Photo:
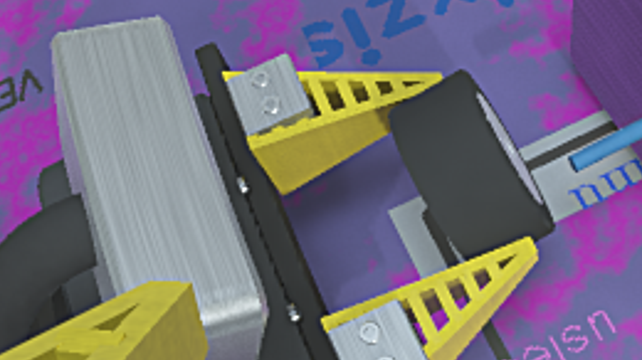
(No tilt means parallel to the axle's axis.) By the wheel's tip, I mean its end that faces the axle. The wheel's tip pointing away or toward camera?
toward
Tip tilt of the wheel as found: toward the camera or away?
As found, the tip is tilted 16° toward the camera.
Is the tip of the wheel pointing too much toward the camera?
Yes
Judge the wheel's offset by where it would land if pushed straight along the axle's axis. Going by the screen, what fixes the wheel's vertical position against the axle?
Bring it lower
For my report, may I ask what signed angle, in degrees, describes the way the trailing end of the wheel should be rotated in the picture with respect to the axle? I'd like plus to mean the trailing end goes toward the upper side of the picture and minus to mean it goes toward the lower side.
+3°
